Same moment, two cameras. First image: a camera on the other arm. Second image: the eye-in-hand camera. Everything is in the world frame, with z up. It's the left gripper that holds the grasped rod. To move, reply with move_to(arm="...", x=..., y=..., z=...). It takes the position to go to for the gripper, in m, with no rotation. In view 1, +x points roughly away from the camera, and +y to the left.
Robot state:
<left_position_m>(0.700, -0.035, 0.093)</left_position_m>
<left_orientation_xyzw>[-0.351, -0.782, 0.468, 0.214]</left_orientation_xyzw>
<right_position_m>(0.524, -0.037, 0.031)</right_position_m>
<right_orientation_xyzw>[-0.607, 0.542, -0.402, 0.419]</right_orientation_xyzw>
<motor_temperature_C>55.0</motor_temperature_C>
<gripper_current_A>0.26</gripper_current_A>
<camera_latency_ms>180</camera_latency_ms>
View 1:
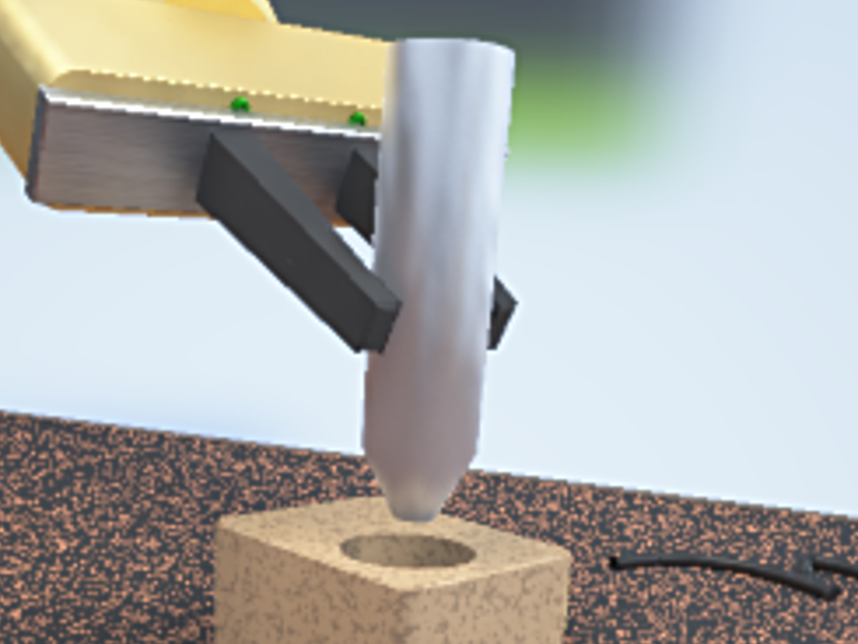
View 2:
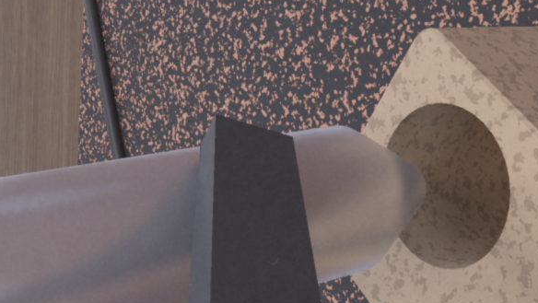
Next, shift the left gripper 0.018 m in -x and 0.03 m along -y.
move_to(arm="left", x=0.682, y=-0.065, z=0.093)
